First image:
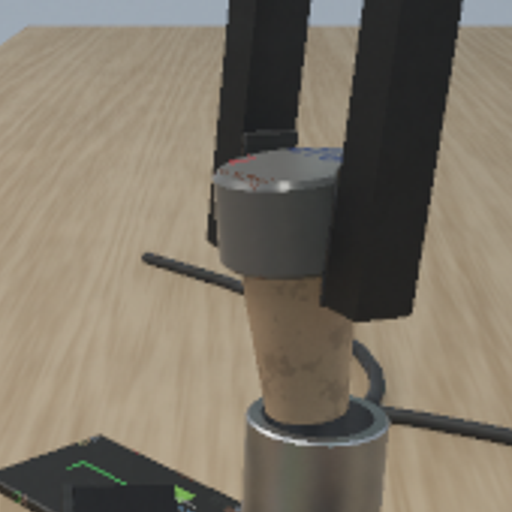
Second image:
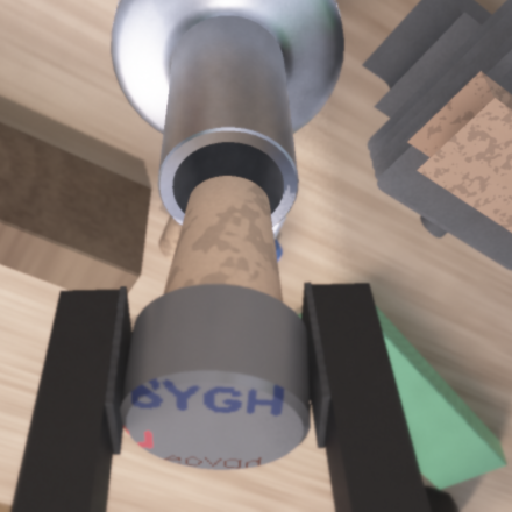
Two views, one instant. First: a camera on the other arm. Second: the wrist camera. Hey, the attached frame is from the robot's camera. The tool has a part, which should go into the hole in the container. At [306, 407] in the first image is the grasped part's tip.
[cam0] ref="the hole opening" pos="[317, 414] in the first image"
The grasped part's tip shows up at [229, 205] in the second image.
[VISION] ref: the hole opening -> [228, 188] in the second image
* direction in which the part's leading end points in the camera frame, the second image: [0.04, -0.73, 0.69]
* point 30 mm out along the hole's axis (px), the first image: [329, 246]
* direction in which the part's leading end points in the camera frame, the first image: [0.13, 0.92, 0.37]
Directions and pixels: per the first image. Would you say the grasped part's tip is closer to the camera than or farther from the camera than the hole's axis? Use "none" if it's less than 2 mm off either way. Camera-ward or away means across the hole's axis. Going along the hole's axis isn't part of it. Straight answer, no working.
none
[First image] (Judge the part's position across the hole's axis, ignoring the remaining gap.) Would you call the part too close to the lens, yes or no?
Yes
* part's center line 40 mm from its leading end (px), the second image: [215, 414]
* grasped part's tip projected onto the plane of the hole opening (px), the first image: [305, 417]
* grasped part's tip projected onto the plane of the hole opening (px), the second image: [229, 199]
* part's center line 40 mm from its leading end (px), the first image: [293, 178]
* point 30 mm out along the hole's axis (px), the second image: [229, 318]
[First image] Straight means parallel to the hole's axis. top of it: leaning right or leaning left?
left
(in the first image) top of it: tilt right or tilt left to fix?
right
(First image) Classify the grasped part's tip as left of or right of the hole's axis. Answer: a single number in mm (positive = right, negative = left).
-2
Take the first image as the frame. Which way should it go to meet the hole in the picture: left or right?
Right
